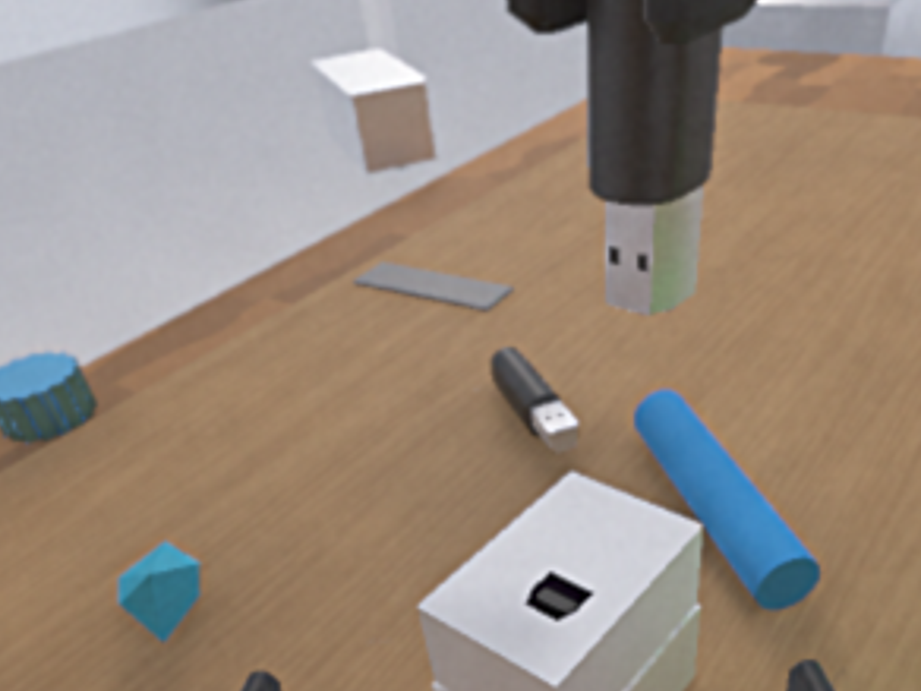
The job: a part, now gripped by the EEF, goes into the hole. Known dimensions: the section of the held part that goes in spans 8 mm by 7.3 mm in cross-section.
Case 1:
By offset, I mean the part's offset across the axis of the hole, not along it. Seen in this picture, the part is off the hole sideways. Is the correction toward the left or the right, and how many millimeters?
Toward the left, 12 mm
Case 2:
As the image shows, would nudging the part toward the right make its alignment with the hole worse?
Yes
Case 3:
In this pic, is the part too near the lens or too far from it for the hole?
Too near
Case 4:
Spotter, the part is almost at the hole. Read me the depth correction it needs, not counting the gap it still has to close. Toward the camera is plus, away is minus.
-2 mm
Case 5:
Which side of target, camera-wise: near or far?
Near.
